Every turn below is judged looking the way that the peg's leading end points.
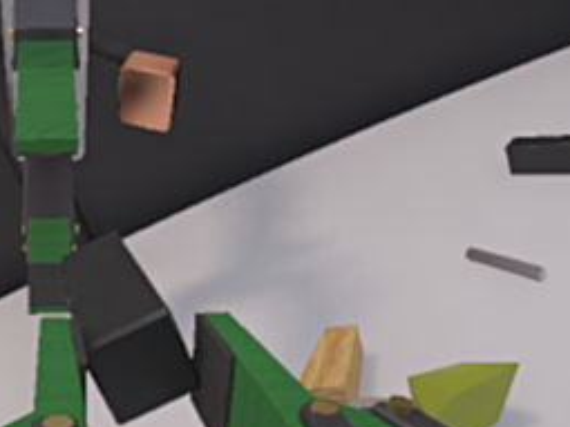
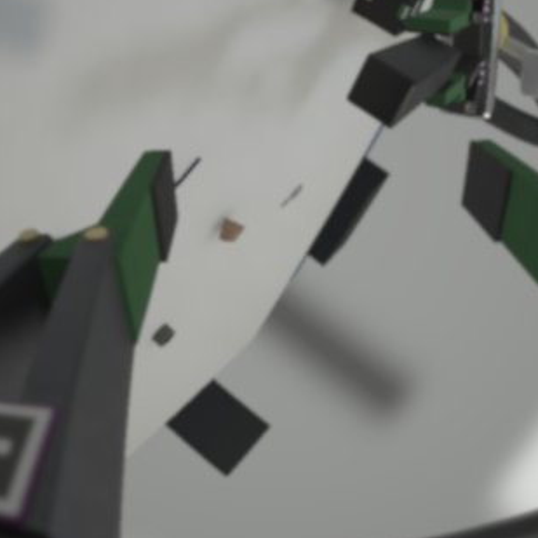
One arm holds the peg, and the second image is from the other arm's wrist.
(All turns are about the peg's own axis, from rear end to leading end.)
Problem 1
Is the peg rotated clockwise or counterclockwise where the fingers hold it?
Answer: counterclockwise
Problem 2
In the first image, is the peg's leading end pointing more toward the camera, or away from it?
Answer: away
